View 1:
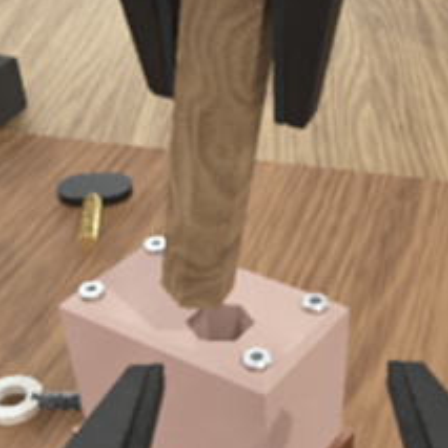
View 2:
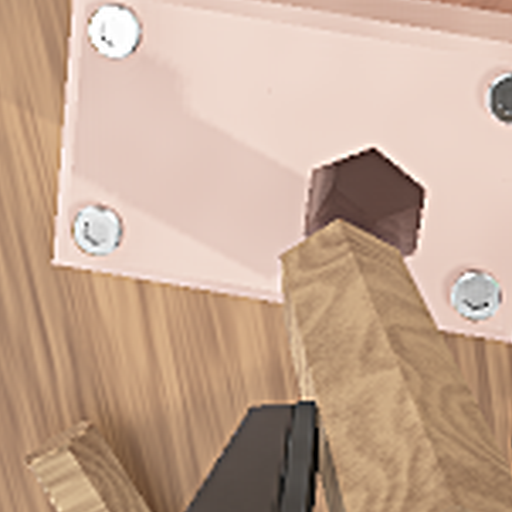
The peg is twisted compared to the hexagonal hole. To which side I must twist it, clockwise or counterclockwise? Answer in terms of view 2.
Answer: Clockwise

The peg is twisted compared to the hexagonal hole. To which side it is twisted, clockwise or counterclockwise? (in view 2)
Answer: Counterclockwise

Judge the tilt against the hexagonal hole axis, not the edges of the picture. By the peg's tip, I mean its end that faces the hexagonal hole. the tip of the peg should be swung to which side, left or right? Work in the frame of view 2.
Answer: right

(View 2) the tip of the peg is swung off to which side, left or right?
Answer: left

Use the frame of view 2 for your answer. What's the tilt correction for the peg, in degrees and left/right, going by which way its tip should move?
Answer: 12° right

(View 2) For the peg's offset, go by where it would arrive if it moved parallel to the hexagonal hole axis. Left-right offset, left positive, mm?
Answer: 1.6 mm

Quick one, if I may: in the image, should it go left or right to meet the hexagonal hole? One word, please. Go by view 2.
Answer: right

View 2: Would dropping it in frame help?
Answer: No

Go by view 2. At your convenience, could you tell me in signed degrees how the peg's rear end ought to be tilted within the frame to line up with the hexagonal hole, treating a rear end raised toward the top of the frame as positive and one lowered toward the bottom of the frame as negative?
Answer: +3°

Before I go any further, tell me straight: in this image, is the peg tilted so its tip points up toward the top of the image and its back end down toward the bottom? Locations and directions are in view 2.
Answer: Yes

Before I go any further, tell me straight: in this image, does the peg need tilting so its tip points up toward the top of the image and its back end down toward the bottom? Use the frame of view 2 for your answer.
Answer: No
